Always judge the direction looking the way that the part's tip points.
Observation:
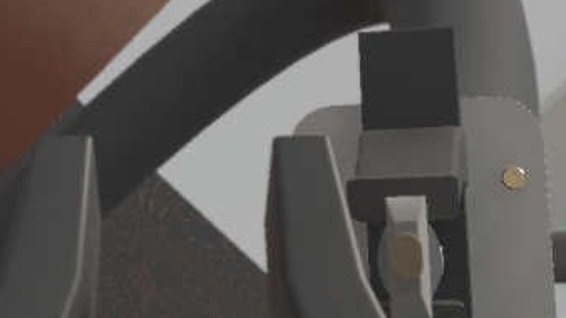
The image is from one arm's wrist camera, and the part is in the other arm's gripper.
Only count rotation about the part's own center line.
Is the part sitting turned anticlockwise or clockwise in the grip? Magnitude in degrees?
0°

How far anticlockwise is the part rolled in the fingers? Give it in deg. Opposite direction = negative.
0

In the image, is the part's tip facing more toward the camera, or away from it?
Toward
